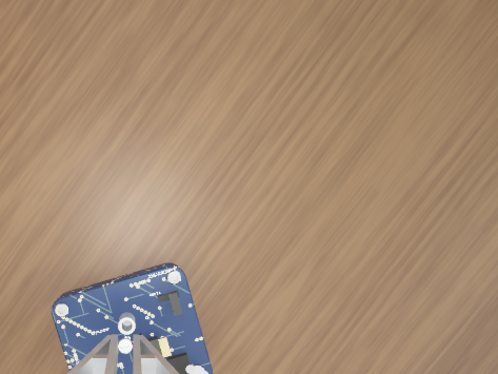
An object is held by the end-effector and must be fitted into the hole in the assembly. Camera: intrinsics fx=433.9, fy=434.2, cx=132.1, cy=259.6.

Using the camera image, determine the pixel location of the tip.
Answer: (127, 339)
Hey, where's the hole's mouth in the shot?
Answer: (126, 326)
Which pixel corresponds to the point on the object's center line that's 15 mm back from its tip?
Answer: (125, 345)
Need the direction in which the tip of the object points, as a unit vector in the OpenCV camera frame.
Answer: [0.03, 0.03, 1.00]
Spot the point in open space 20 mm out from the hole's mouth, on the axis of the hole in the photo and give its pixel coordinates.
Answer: (125, 338)
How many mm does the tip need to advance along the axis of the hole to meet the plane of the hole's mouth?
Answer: Hard to tell from nearly end-on: roughly 0 to 15 mm. A side view would settle it.
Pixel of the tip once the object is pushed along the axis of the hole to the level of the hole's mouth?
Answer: (127, 332)
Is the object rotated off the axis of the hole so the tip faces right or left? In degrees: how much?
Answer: right, 2°
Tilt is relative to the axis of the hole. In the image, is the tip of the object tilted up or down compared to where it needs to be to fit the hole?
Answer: down
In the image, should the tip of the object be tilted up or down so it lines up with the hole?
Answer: up
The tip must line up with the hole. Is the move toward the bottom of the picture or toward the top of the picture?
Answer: up
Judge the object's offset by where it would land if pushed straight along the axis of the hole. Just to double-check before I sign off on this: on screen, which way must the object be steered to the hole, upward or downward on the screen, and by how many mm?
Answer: Upward, 3 mm
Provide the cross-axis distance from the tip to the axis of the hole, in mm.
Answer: 3 mm
